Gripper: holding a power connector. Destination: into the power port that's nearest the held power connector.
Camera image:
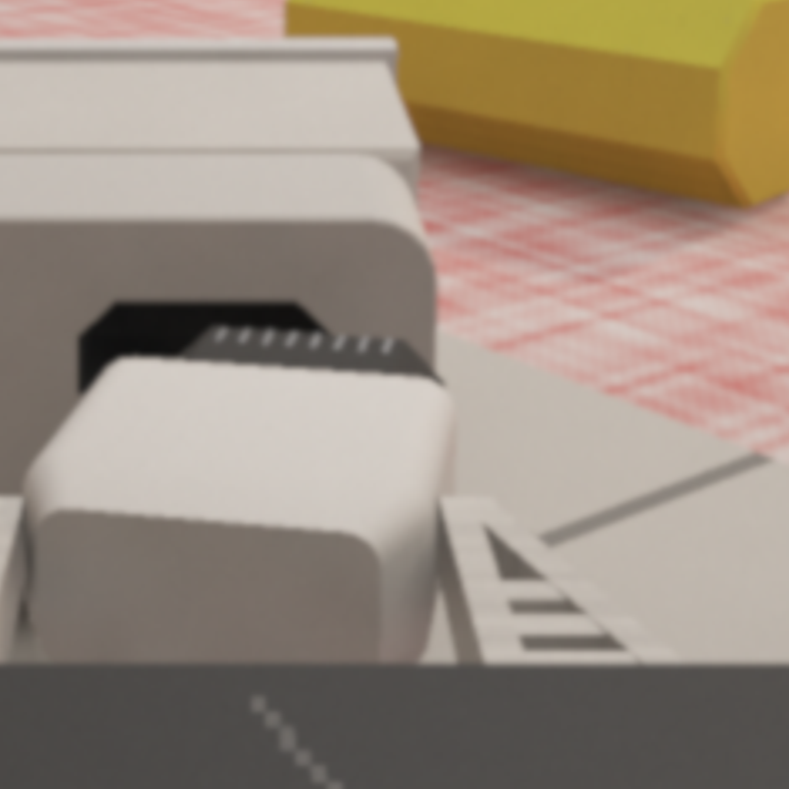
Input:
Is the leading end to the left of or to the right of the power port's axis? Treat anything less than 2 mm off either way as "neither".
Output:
Right
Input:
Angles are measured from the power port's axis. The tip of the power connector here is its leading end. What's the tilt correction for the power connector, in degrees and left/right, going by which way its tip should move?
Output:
11° left
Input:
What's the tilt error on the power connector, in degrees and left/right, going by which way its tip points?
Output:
11° right
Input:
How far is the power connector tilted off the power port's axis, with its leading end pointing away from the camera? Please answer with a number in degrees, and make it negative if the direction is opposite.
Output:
1
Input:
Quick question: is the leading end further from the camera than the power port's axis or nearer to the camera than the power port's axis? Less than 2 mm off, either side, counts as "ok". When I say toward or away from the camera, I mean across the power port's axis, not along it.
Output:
ok
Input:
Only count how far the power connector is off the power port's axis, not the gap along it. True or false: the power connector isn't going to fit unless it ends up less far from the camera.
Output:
False
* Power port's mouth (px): (206, 347)
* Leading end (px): (307, 381)
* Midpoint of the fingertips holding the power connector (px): (231, 534)
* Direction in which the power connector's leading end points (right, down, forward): [0.20, -0.17, 0.96]
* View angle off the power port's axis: 20°
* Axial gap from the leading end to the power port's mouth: 13.8 mm
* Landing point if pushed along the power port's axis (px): (301, 328)
